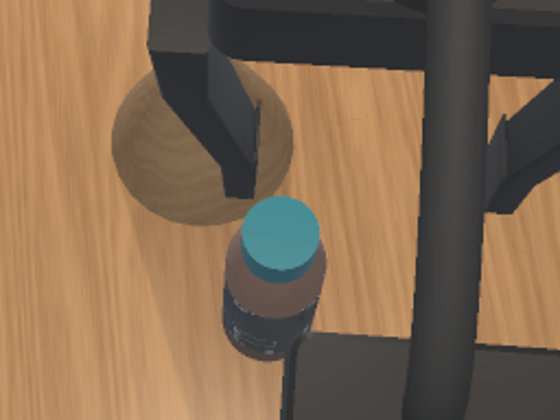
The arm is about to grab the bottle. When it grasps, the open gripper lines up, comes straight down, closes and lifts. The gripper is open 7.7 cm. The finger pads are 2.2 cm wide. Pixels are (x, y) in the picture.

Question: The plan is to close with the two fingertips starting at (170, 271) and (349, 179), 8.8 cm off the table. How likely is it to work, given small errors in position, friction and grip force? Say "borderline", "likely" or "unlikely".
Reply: borderline
